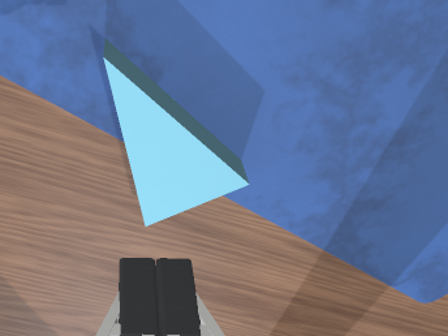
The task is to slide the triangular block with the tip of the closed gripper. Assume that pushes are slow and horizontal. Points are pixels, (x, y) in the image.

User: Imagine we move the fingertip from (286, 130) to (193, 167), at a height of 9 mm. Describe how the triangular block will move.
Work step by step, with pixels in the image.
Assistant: In the image, it goes mostly left.
The center of mass is at (167, 151).
The push's line passes below the center of mass.
Pushing left, below the center of mass, turns it clockwise.
Answer: It slides, and turns clockwise by about 30° (seen from above).
